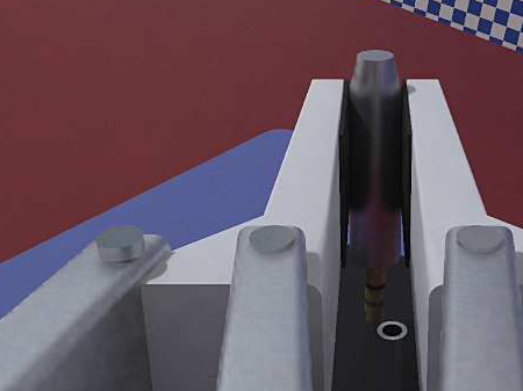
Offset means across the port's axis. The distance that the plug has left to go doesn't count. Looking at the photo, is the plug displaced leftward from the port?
Yes
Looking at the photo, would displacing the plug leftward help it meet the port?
No
